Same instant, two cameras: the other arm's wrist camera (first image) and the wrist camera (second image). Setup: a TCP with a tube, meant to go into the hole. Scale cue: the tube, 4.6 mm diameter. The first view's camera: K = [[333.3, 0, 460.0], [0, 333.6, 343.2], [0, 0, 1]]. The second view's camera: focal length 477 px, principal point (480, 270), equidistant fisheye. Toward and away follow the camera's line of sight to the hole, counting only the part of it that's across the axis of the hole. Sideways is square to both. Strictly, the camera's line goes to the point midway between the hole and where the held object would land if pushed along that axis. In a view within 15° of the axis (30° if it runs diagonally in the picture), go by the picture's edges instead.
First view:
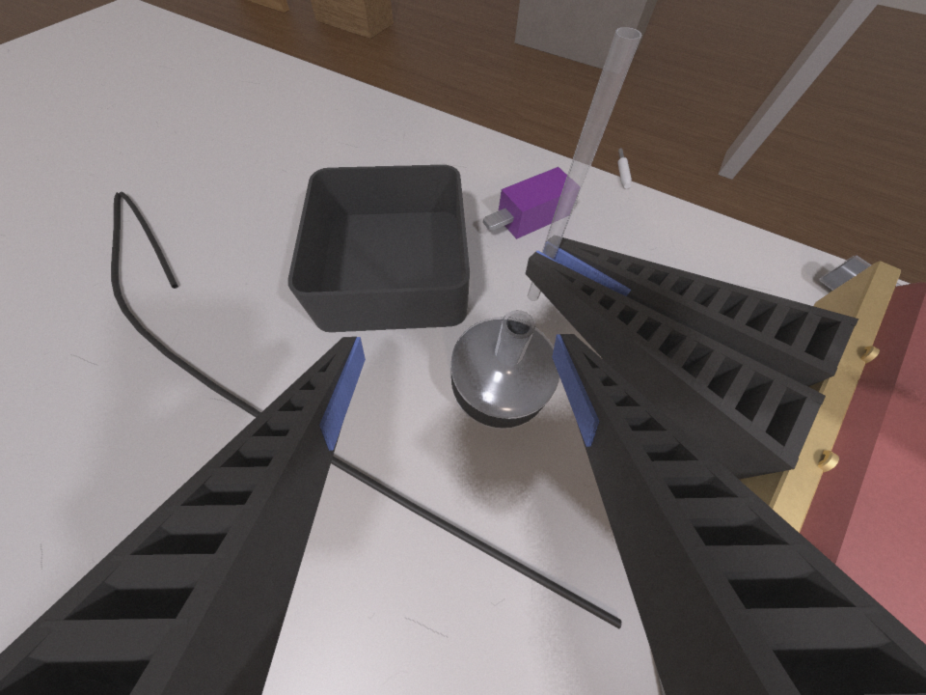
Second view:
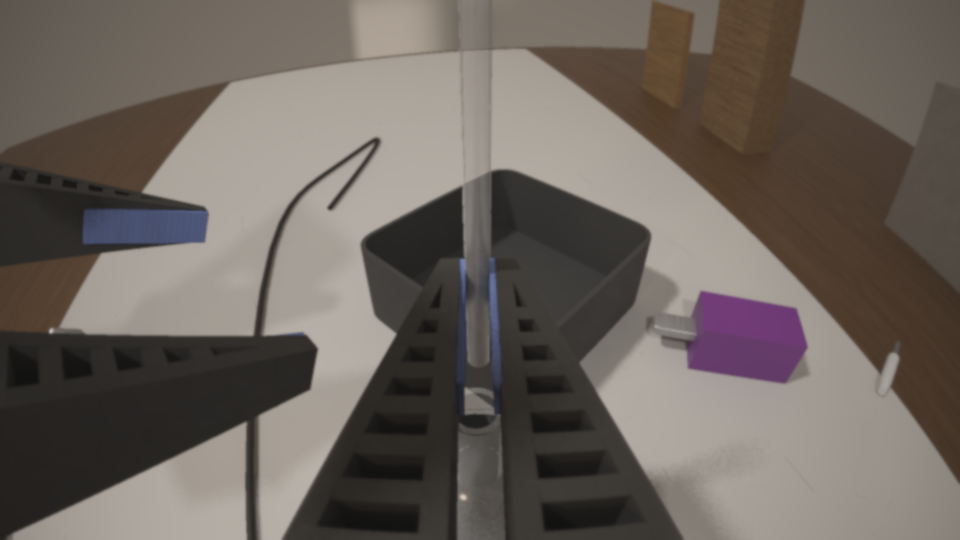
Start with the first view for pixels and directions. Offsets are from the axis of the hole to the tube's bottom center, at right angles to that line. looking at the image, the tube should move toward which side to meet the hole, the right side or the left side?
the left side

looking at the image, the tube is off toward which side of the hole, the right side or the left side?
the right side
